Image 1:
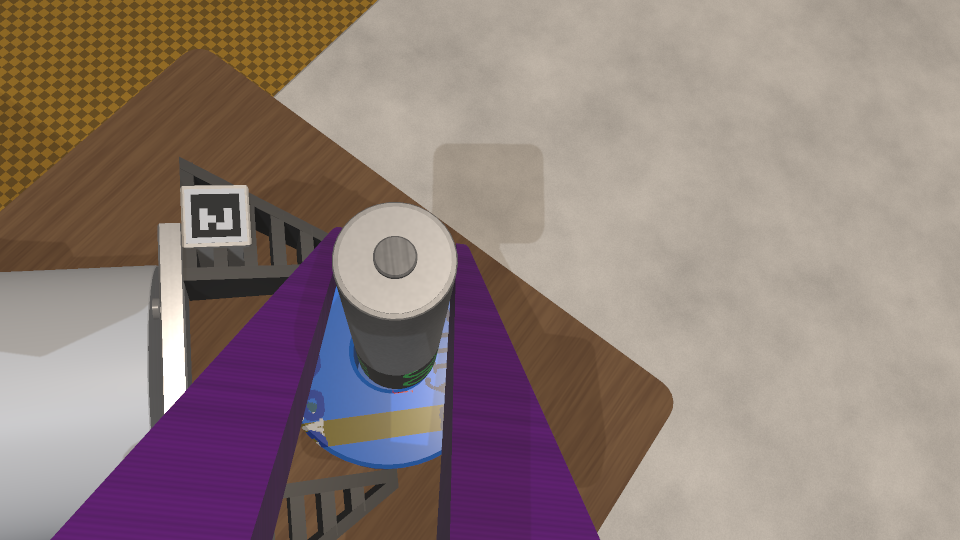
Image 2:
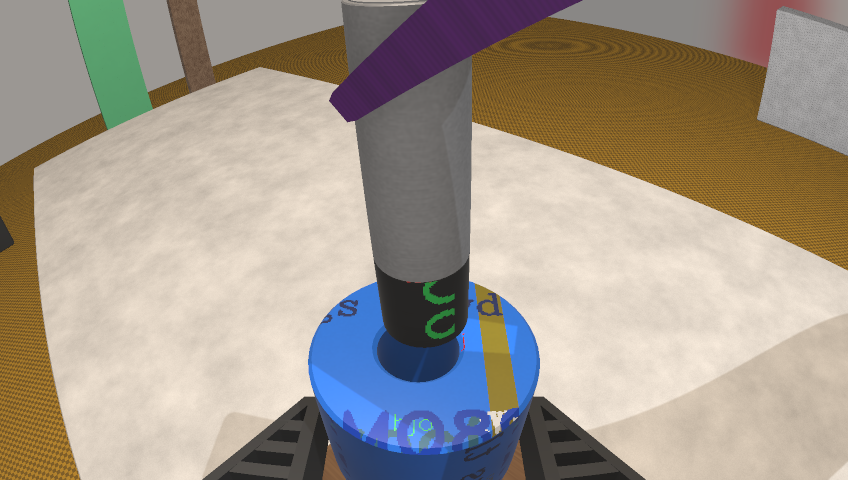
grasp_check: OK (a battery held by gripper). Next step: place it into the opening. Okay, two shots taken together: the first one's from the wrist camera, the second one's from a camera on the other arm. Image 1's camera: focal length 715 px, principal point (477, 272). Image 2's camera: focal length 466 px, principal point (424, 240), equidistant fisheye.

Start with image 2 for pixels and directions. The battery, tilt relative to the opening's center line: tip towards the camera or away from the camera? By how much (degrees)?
away, 1.3°
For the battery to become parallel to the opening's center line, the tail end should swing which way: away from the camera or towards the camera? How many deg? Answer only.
away, 1.3°
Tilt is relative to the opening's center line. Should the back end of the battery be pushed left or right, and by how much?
Right, 2.5°
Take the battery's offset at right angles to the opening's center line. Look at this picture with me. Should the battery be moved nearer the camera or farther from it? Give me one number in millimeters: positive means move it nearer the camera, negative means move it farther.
+0.8 mm
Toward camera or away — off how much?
0.8 mm away from the camera.
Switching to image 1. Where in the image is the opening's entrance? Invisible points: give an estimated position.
(392, 350)
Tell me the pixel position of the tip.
(397, 349)
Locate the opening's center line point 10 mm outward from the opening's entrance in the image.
(393, 342)
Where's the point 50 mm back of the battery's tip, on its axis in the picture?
(395, 288)
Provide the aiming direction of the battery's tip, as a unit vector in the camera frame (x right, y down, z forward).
[-0.10, 0.31, 0.95]
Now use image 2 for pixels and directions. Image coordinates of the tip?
(425, 315)
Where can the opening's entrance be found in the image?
(418, 346)
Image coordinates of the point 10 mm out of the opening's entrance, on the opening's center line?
(417, 315)
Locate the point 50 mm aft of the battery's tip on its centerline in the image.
(411, 89)
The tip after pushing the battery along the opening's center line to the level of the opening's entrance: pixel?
(425, 343)
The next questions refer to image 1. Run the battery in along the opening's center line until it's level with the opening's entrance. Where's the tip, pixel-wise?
(396, 356)
